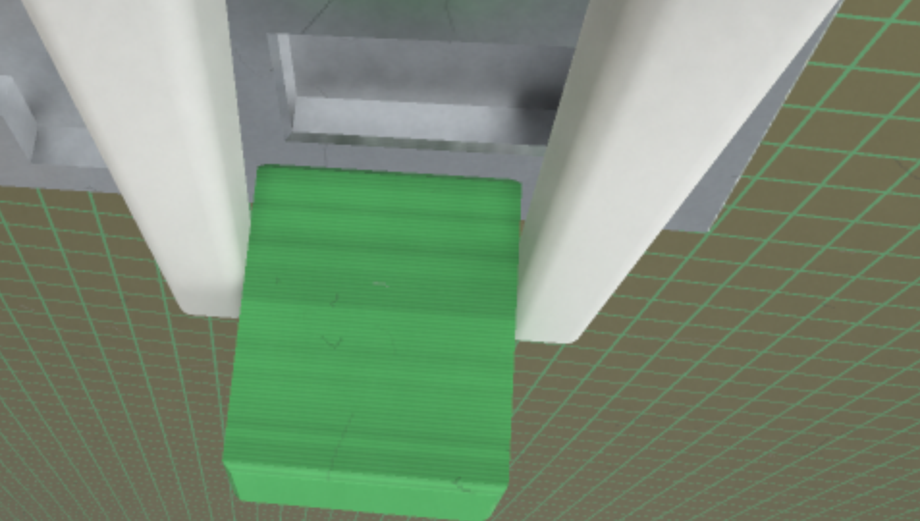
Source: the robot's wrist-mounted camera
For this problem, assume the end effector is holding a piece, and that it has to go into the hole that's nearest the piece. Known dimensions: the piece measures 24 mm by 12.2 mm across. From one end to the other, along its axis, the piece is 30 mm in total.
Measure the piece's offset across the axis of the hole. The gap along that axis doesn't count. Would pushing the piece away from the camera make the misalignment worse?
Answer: Yes
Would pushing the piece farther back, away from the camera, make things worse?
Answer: Yes
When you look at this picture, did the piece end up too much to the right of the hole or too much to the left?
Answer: left
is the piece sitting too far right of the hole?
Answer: no
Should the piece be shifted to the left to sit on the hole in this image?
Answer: No
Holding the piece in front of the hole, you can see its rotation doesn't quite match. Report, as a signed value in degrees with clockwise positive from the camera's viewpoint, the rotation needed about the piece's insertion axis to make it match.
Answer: -2 degrees
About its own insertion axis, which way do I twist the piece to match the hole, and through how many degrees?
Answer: Counterclockwise, through 2 degrees.
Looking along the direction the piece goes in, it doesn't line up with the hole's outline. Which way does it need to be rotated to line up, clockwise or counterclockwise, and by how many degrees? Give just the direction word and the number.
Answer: counterclockwise 2
